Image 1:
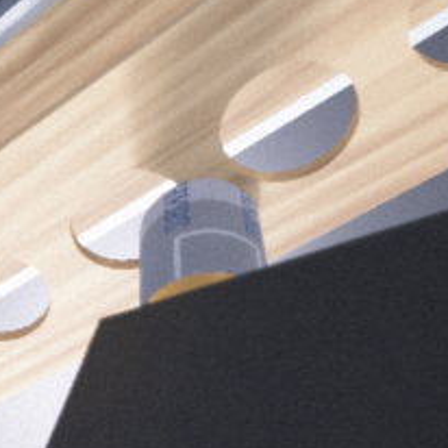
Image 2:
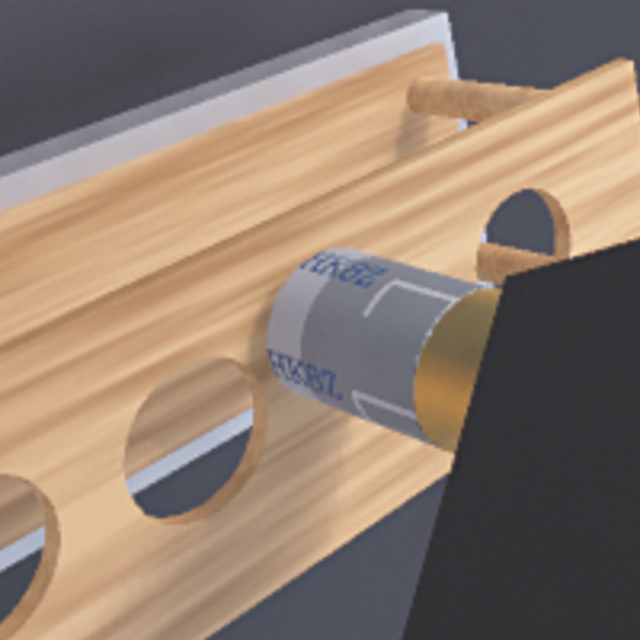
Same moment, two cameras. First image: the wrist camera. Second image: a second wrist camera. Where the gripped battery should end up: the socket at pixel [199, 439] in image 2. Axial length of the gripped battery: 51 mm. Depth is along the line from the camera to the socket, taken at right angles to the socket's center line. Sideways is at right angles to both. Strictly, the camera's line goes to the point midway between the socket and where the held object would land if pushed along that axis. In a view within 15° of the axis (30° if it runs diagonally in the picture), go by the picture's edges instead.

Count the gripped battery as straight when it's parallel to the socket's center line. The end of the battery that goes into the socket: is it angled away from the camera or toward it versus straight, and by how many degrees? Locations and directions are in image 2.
Toward the camera, 2°
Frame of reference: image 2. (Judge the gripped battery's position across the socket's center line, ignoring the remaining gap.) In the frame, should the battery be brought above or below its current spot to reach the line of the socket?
Below
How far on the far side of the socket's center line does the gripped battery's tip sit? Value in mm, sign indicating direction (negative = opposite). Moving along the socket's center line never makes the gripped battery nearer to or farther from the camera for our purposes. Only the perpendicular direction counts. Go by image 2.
+7.5
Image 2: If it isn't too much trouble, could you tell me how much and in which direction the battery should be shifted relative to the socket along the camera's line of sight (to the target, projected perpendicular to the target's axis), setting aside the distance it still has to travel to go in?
7.5 mm toward the camera
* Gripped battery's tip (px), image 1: (198, 228)
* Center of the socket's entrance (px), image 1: (288, 124)
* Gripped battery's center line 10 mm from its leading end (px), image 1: (201, 272)
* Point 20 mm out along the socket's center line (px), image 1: (315, 217)
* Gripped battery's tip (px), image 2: (326, 320)
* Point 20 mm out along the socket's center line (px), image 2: (336, 493)
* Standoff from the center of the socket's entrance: 1.5 mm
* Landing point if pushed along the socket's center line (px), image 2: (317, 317)
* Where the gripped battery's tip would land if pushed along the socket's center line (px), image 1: (197, 222)
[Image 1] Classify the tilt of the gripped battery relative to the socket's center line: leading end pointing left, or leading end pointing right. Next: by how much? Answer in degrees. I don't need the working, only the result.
Right, 1°
